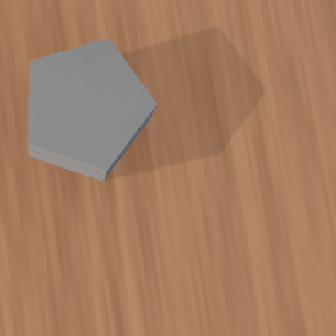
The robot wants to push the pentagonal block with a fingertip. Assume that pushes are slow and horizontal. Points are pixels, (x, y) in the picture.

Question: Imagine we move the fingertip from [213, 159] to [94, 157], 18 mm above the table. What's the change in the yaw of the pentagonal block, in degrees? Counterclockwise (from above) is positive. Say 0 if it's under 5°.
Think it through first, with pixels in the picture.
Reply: In the picture, it goes mostly left.
The center of mass is at [84, 111].
The push's line passes below the center of mass.
Pushing left, below the center of mass, turns it clockwise.
Answer: -25
